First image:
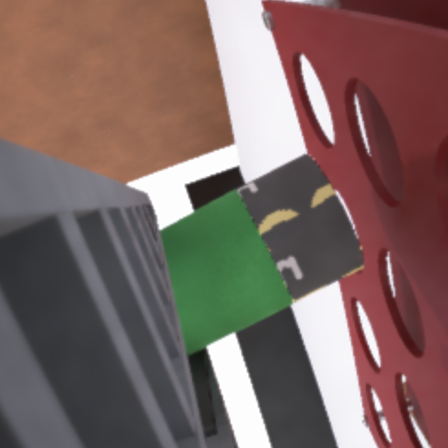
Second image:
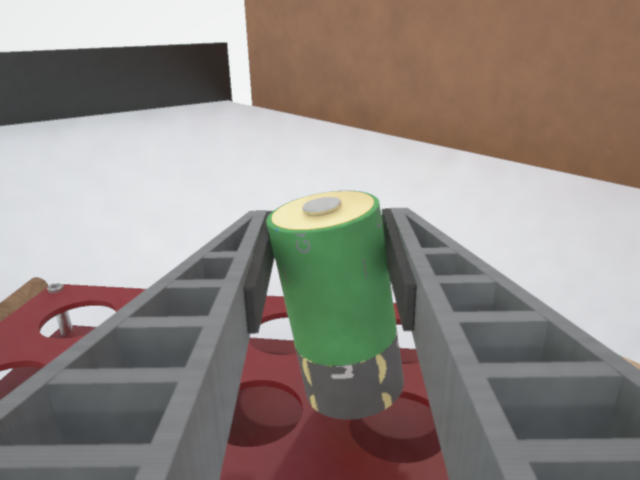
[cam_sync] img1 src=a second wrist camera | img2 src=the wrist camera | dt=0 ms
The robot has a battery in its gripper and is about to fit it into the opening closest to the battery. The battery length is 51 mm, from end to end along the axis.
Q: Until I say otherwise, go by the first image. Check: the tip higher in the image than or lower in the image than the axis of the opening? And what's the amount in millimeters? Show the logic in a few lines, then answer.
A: Tip at (335, 210), opening at (372, 143)
Gap along the axis ≈ 10.6 mm
Pushed straight in, it lands at (381, 194)
Its miss has a component of 50.9 px down in the image
Scale that way ≈ 5.02 px/mm
Offset = 50.9 / 5.02 = 10.1 mm
Answer: Lower, 10.1 mm

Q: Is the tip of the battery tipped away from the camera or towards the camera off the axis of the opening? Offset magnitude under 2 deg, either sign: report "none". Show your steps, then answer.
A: If it were straight, the battery would be seen about 78° from end-on
It's seen about 81° from end-on
Its rear end leans 81 - 78 = 3° away from the camera, so its tip points towards the camera
Answer: Towards

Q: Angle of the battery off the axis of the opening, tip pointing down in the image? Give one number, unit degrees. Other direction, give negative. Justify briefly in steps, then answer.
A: Tip at (335, 210)
30 mm back along its center line: (205, 276)
If it were straight, that would be at (197, 258)
The difference has a component of 20.7 px down in the image
At about 4.9 px/mm, that's 20.7 / 4.9 = 4.2 mm
Its rear end leans asin(4.2 / 30) = 8° that way, so its tip points up in the image
Answer: -8

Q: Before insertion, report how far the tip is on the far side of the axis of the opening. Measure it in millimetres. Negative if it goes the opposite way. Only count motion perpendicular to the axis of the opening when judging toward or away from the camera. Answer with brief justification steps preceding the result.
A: The first image: tip at (335, 210), opening at (372, 143)
The second image: tip at (354, 385), opening at (398, 423)
Let g be the gap along the axis, d the offset away from the first image's camera, and s the offset downward in the first image
s ≈ 10.1 mm
In the first image it looks 11.8 mm out along the axis: 0.95 g + 0.3 d - 0.01 s = 11.8
In the second image it looks -11.8 mm across the axis (right is positive): -0.45 d - 0.89 s = -11.8
Solving: g = 10.6 mm, d = 6.2 mm
Answer: 6.2
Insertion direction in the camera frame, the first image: [0.93, -0.33, -0.15]
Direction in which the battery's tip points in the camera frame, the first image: [0.87, -0.45, -0.21]
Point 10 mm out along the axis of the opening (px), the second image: (399, 393)
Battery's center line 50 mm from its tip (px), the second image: (322, 208)
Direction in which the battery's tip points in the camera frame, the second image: [0.17, 0.91, 0.38]
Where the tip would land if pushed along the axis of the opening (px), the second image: (354, 416)

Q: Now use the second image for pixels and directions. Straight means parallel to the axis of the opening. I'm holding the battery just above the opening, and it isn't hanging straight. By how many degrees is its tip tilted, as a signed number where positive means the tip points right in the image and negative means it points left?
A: 9°

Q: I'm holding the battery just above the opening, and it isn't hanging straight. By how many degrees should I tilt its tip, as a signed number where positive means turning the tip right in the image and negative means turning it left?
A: -9°
